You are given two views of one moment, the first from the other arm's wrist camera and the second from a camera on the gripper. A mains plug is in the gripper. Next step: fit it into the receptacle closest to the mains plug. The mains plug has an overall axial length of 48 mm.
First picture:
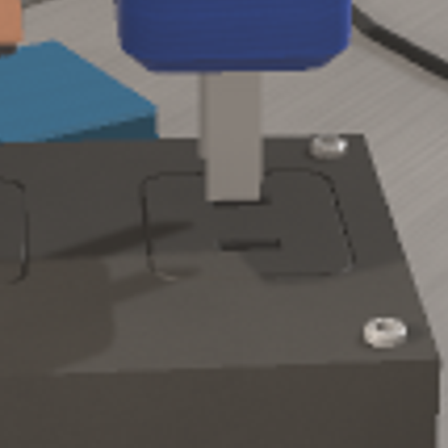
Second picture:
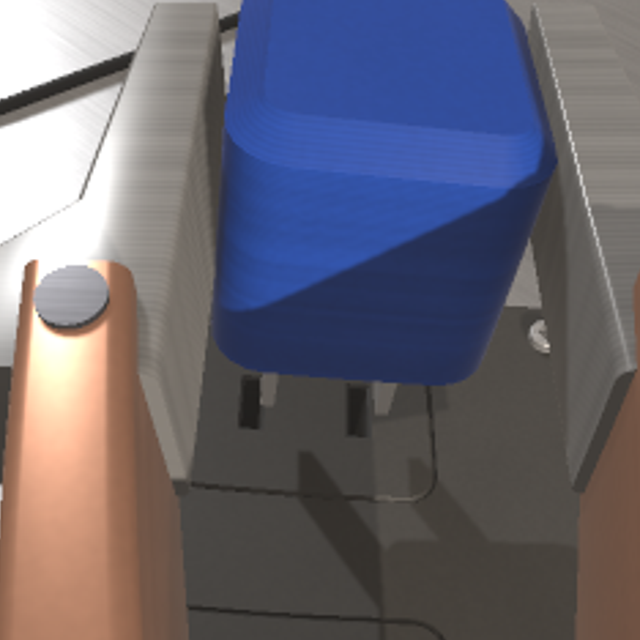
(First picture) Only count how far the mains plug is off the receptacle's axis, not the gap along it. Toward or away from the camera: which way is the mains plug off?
Toward the camera
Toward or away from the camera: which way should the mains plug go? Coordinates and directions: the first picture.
Away from the camera
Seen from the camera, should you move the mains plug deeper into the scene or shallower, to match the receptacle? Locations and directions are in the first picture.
Deeper
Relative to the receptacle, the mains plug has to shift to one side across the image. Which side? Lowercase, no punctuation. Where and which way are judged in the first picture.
right
